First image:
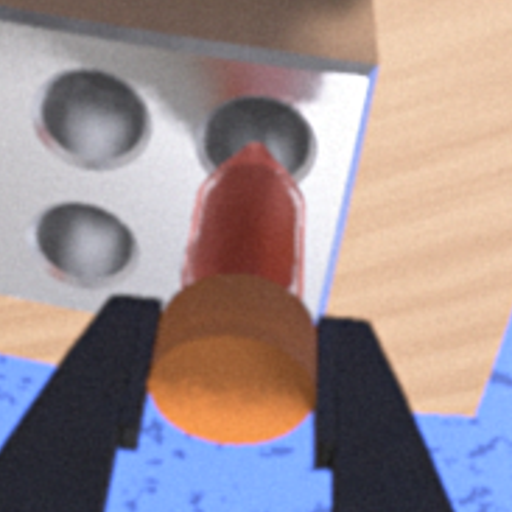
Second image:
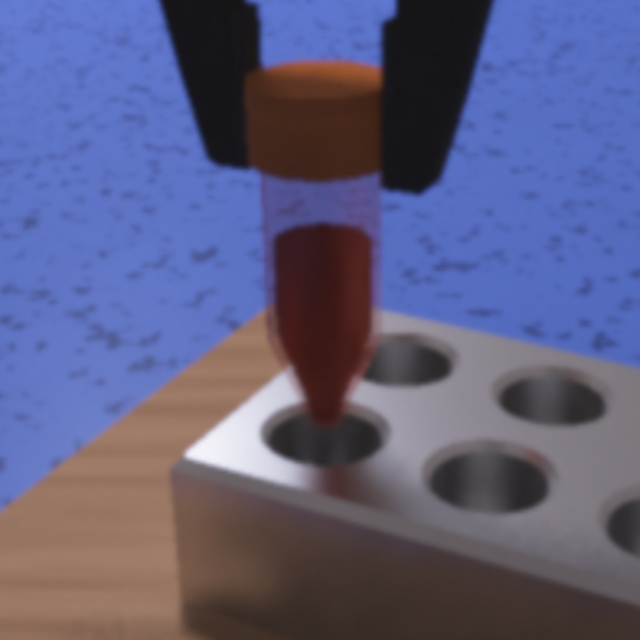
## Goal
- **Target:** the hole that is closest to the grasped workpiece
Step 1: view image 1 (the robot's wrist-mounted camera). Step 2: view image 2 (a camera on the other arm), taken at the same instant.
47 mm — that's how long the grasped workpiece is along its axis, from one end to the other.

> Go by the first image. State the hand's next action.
It's lined up and straight, so guide it straight in.
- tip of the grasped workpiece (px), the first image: (255,152)
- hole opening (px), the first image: (256,147)
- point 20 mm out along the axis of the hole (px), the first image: (247,233)
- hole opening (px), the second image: (325,431)
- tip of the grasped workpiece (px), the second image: (325,423)
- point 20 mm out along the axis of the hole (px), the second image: (323,295)
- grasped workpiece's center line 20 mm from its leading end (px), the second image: (323,285)
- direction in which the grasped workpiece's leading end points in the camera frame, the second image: [0.04, 0.85, 0.53]
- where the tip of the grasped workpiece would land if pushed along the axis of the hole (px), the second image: (325,431)
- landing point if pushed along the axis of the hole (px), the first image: (256,147)
